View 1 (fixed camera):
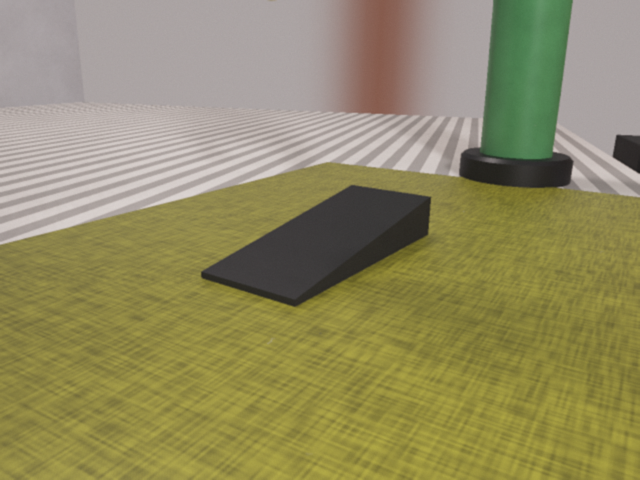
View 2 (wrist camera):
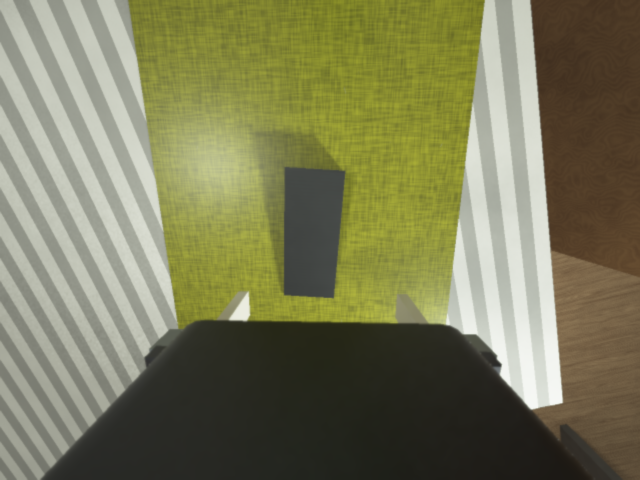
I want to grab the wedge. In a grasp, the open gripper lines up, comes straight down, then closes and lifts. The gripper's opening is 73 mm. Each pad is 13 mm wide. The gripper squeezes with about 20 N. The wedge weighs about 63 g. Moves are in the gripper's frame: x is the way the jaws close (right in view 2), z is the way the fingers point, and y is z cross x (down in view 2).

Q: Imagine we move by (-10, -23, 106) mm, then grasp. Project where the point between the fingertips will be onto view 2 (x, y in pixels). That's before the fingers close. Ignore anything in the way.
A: (312, 223)

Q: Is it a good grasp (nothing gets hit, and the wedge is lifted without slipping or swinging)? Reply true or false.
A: true

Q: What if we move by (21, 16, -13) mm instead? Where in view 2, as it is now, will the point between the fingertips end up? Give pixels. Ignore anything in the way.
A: (367, 349)

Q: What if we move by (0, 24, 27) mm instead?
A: (322, 317)
